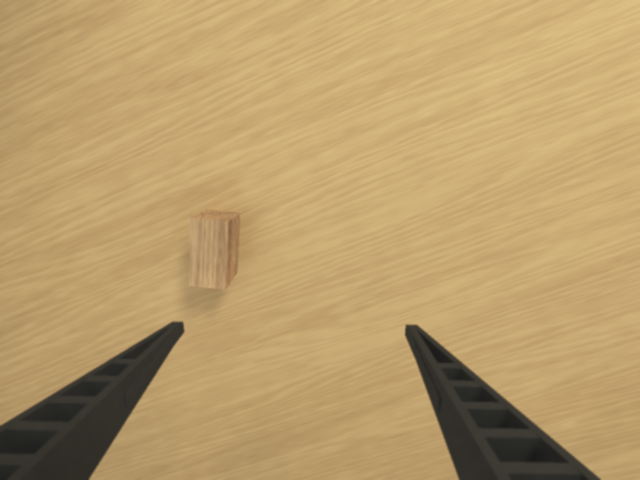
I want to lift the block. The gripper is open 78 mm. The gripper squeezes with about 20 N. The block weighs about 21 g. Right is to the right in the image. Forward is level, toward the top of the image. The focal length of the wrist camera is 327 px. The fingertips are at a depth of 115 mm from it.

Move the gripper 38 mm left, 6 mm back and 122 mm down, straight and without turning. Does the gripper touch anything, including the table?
Yes
